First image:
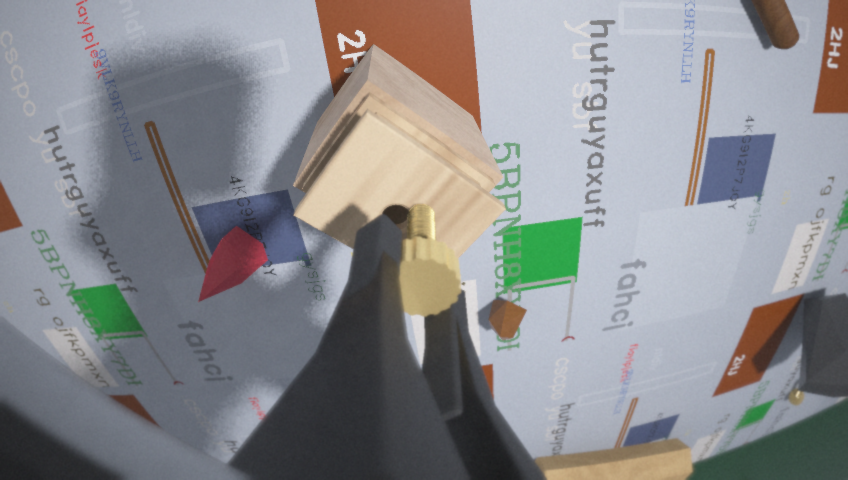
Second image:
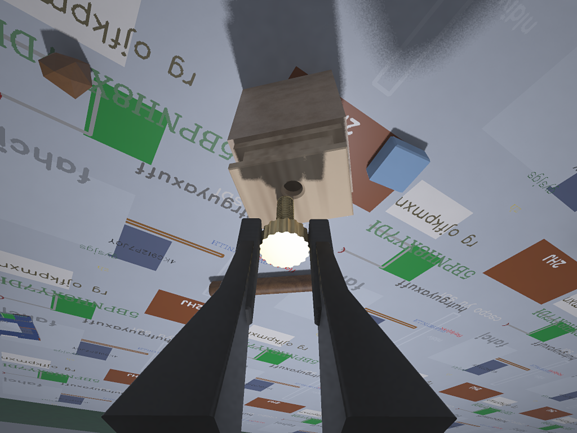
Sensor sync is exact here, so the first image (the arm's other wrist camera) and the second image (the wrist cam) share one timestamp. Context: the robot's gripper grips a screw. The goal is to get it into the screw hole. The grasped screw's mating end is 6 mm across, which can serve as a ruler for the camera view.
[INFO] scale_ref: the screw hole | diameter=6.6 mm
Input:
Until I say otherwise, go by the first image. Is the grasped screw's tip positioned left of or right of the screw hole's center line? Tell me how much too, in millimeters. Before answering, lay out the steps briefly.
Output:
Leading end at (421, 214), screw hole at (395, 219)
Gap along the axis ≈ 0.4 mm
Pushed straight in, it lands at (421, 213)
Its miss has a component of 25.6 px right
Scale that way ≈ 4.55 px/mm
Offset = 25.6 / 4.55 = 5.6 mm
Final answer: 5.6 mm right
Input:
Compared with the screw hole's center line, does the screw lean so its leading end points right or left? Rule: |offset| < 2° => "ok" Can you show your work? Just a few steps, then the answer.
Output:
Leading end at (421, 214)
20 mm back along its center line: (421, 275)
If it were straight, that would be at (428, 270)
The difference has a component of 7.6 px left
At about 5.43 px/mm, that's 7.6 / 5.43 = 1.4 mm
Its tail end leans asin(1.4 / 20) = 4° that way, so its leading end points right
Final answer: Right
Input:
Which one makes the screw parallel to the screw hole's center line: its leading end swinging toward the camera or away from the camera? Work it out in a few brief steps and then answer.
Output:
If it were straight, the screw would be seen about 31° from end-on
It's seen about 34° from end-on
Its tail end leans 34 - 31 = 3° away from the camera, so its leading end points toward the camera
Final answer: Away
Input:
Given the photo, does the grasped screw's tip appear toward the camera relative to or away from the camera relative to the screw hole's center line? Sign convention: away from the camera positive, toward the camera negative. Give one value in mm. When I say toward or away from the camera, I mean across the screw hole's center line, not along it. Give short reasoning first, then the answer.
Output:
The first image: leading end at (421, 214), screw hole at (395, 219)
The second image: leading end at (285, 202), screw hole at (293, 189)
Let g be the gap along the axis, d the offset away from the first image's camera, and s the offset to the right in the first image
s ≈ 5.6 mm
In the first image it looks -0.9 mm out along the axis: 0.52 g + 0.85 d - 0.04 s = -0.9
In the second image it looks 4.2 mm out along the axis: 0.62 g - 0.48 d + 0.62 s = 4.2
Solving: g = 0.4 mm, d = -1.0 mm
Final answer: -1.0
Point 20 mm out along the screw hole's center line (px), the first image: (398, 275)
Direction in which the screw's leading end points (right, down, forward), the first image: [0.00, -0.61, 0.79]
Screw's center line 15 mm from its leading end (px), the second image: (284, 230)
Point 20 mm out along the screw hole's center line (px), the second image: (293, 233)
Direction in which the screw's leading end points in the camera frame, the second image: [0.00, -0.61, 0.79]
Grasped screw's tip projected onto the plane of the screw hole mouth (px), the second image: (285, 201)
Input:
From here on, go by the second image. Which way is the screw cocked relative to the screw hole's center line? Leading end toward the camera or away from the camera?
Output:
Away
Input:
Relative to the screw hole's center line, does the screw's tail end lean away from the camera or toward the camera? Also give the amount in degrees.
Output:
5° toward
